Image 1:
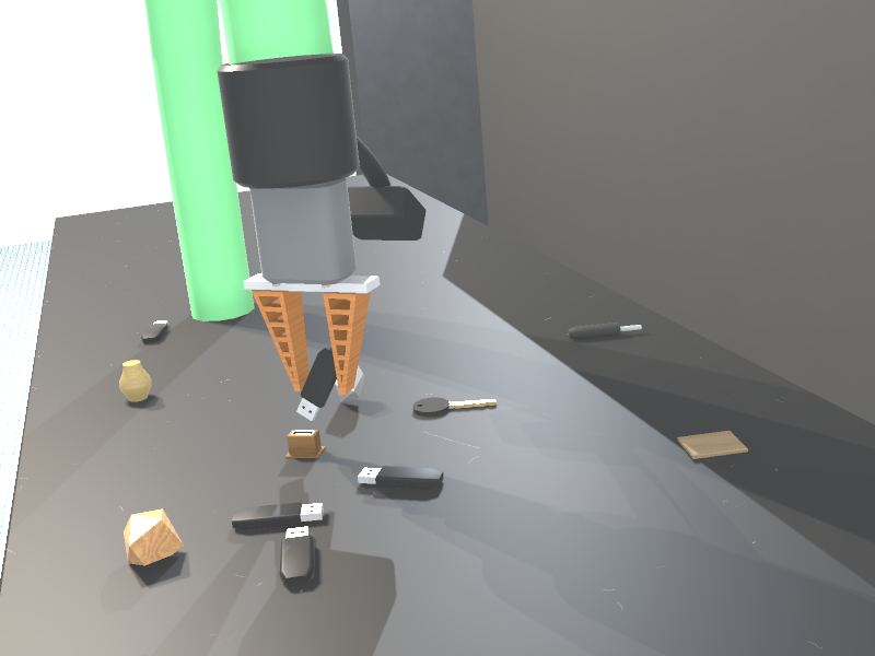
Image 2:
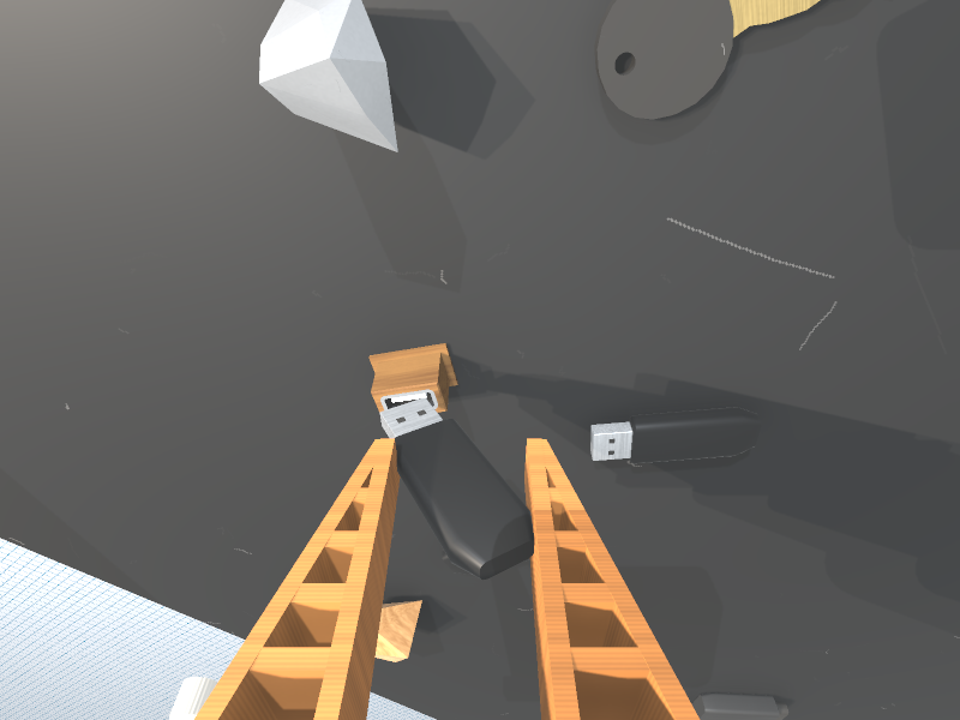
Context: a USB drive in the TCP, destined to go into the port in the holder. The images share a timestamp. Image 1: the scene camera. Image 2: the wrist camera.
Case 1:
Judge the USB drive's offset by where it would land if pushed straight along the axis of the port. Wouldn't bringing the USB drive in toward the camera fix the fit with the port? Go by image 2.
No
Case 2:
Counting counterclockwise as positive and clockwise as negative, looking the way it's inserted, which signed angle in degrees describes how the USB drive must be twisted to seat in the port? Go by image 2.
11°
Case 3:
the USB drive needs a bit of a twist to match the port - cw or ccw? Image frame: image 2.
ccw
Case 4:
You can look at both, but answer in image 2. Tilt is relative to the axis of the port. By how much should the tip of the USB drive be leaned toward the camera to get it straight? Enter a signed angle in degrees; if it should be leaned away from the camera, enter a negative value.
13°
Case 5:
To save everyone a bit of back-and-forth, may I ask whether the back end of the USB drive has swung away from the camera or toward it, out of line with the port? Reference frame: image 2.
Toward
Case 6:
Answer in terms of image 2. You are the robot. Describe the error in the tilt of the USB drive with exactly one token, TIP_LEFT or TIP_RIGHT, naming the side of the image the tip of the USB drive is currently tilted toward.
TIP_LEFT
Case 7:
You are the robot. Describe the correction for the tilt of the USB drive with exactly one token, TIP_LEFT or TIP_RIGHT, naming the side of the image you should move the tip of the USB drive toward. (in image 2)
TIP_RIGHT
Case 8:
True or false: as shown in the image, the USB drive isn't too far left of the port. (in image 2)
False
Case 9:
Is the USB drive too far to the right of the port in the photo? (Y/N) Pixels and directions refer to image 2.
N
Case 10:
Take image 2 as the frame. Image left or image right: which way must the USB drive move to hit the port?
Image right
